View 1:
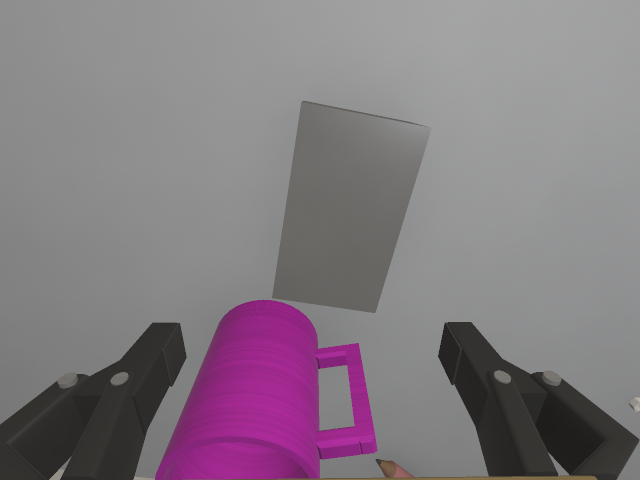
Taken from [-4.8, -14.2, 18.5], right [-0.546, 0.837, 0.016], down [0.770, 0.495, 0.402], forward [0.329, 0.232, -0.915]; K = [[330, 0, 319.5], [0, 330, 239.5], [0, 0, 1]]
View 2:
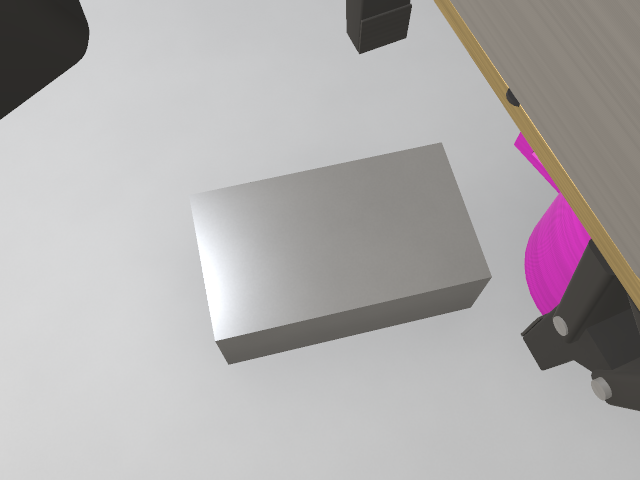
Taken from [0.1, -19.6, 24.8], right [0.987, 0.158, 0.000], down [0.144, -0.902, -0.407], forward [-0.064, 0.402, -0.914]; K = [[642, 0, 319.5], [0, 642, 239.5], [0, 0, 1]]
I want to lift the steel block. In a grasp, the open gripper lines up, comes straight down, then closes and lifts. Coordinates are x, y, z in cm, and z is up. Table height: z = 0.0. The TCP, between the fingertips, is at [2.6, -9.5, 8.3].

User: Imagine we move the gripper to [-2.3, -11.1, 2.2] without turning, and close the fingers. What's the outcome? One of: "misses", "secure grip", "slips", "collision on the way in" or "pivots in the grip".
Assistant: pivots in the grip
